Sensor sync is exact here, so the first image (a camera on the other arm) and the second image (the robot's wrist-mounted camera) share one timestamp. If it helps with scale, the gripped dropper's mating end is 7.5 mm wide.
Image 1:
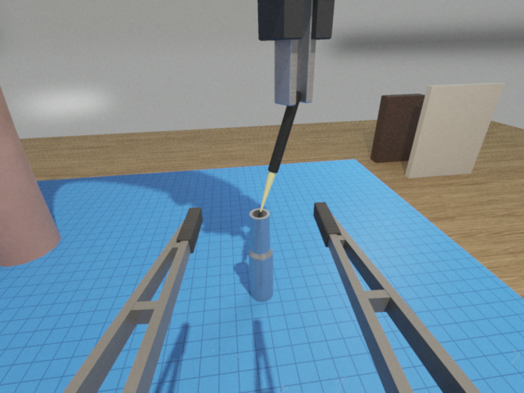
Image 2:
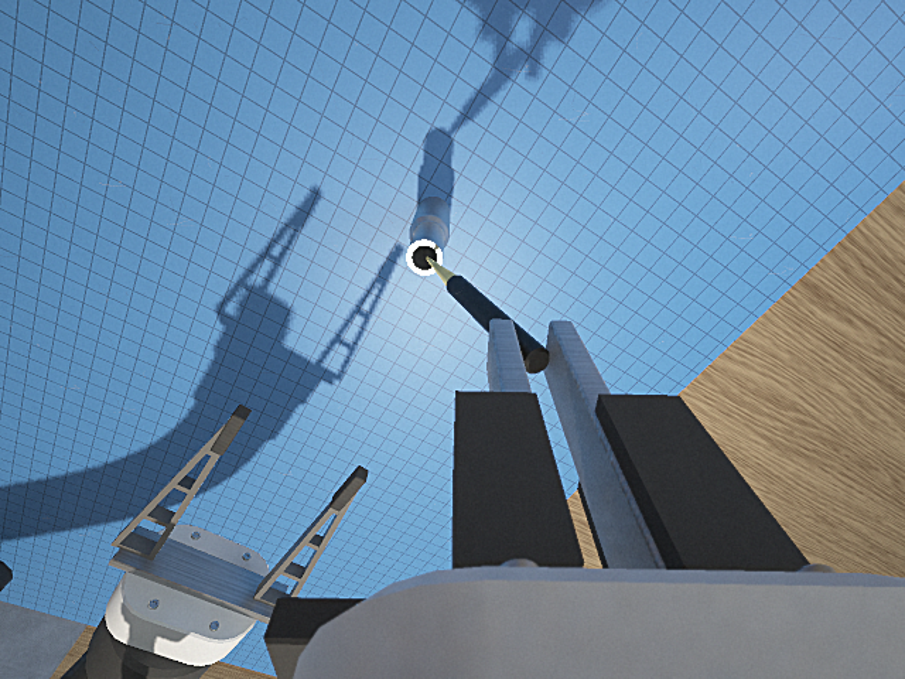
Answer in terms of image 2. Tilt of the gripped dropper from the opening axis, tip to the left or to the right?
left
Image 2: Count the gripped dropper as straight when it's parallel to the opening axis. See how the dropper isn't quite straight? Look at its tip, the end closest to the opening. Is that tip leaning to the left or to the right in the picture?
Left
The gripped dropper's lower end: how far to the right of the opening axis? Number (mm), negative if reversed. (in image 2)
1.4
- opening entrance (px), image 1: (259, 213)
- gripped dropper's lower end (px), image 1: (260, 211)
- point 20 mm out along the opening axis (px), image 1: (259, 194)
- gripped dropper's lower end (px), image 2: (427, 258)
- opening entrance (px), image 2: (424, 258)
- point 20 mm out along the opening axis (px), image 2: (422, 271)
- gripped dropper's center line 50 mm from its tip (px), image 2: (465, 293)
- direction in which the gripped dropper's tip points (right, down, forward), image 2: [-0.37, -0.45, 0.81]
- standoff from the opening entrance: 1.5 mm
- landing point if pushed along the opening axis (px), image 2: (427, 257)
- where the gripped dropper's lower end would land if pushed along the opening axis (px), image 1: (260, 212)
